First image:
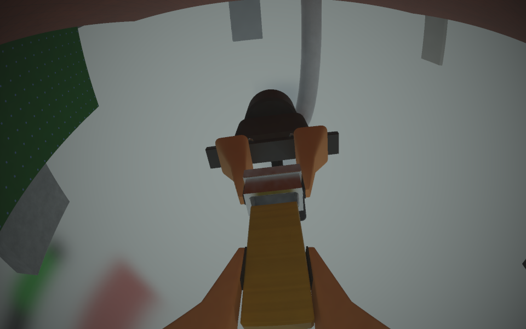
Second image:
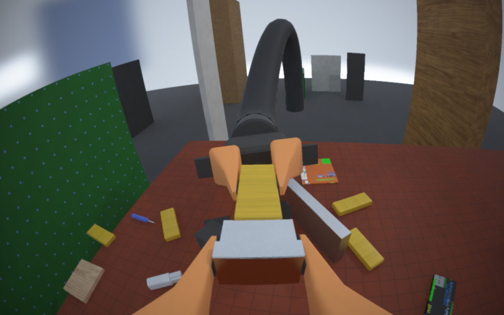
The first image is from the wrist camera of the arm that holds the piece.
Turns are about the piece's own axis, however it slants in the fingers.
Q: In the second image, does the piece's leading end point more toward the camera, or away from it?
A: Toward
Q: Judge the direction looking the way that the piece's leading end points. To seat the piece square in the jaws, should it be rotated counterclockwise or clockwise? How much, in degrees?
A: 6° clockwise
